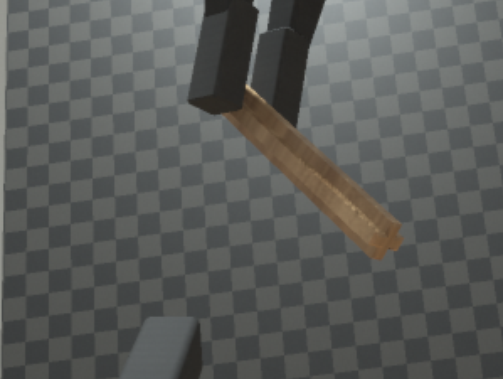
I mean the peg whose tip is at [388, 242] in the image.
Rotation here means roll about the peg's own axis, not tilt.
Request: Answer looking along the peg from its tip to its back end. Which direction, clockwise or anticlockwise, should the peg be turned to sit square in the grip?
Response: clockwise

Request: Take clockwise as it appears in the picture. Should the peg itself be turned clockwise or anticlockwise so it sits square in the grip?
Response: clockwise
